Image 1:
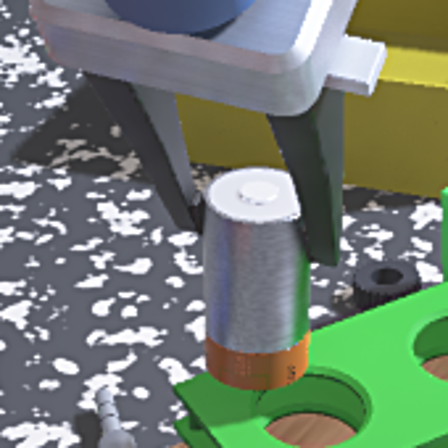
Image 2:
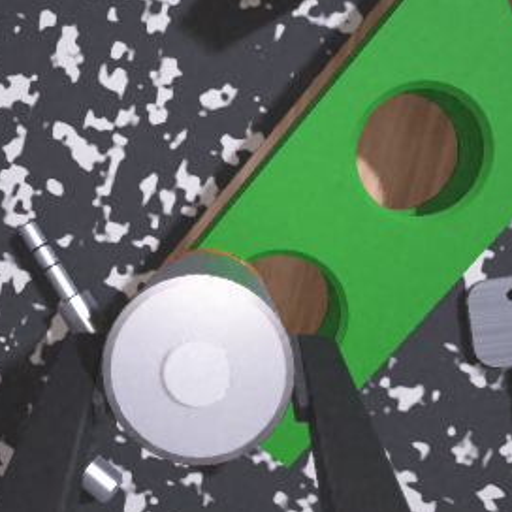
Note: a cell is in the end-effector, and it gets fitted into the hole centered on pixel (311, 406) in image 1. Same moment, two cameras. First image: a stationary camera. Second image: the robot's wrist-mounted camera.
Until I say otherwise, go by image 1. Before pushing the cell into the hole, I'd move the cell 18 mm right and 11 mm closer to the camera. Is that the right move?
Not yet. Tilt the cell's tail end 6.3° closer to the camera, pivoting on its tip. Then make that move, and slide it straight in.
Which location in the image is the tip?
(256, 360)
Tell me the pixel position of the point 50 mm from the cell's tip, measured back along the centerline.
(258, 225)
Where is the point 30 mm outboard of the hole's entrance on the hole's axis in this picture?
(313, 334)
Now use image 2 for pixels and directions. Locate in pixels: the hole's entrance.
(279, 317)
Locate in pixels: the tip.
(208, 309)
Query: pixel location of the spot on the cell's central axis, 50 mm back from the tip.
(200, 355)
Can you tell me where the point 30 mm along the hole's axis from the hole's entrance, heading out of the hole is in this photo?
(295, 353)
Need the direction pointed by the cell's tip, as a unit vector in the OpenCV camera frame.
[0.04, -0.04, 1.00]
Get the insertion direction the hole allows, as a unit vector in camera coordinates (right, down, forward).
[0.01, -0.15, 0.99]
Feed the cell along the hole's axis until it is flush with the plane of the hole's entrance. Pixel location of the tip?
(207, 301)
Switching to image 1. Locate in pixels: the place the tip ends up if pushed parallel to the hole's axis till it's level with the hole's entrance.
(255, 381)
